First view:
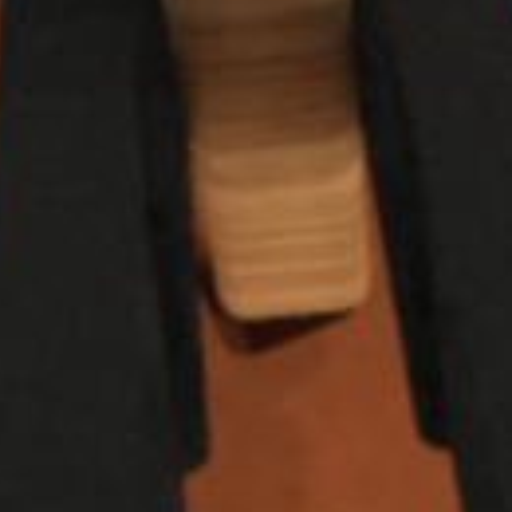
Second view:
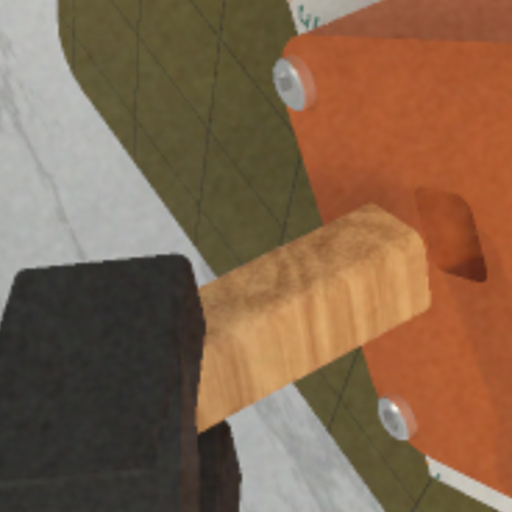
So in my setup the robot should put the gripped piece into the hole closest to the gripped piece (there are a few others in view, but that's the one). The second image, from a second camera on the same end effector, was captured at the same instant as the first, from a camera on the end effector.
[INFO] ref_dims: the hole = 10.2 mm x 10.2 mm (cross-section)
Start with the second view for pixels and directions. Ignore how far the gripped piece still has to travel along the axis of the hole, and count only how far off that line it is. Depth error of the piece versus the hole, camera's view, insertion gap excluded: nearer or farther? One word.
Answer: nearer

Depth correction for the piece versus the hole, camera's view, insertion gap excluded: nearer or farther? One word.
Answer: farther

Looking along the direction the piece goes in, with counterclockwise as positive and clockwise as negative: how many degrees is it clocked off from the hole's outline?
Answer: -17°
